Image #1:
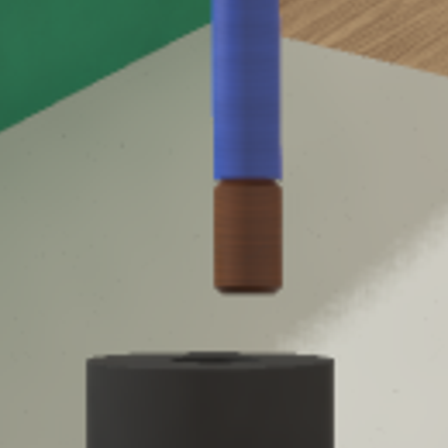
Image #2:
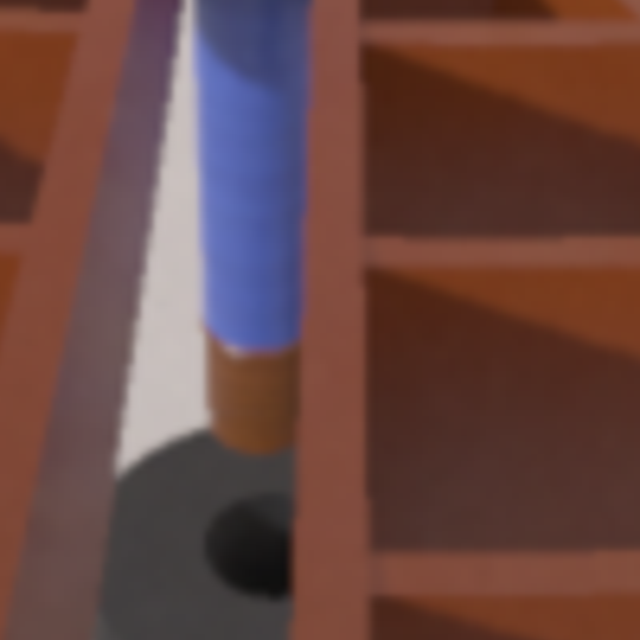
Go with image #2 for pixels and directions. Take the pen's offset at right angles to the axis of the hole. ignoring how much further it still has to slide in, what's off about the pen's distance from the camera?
it's too far
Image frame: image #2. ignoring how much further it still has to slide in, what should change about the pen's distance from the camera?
make it closer
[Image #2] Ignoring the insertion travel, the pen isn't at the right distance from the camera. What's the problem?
It's too far from the camera.
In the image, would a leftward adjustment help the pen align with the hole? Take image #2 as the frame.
No
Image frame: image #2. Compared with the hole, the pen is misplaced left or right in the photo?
Left
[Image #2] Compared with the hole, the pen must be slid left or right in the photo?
Right
